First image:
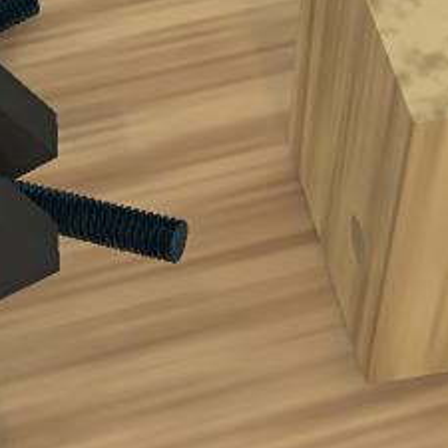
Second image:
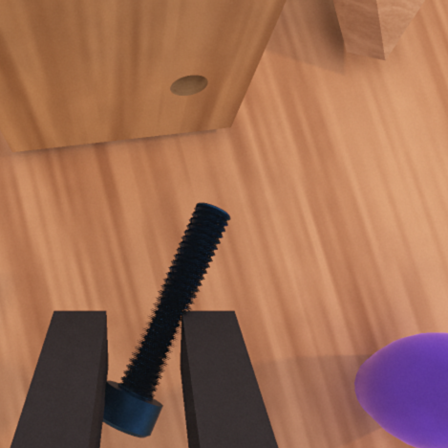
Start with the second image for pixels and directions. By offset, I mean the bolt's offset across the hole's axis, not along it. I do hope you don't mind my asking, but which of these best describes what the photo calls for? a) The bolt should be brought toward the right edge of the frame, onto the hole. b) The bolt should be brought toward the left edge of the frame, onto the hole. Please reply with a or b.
b
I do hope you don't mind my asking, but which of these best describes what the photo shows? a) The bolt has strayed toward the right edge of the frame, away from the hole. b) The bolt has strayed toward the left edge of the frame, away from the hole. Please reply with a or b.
a
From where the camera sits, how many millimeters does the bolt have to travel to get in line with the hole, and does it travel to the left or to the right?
1 mm, to the left
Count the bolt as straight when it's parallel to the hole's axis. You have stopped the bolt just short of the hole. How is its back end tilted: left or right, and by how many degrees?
Left, 31.4°
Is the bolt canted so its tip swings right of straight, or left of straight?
Right
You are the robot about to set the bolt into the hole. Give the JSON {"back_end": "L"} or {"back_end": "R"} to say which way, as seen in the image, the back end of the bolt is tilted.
{"back_end": "L"}
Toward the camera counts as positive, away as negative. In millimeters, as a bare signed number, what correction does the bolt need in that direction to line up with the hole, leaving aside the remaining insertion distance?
-7
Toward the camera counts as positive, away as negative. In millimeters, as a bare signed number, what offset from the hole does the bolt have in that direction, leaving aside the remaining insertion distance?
7
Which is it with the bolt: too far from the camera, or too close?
Too close to the camera, 7 mm.
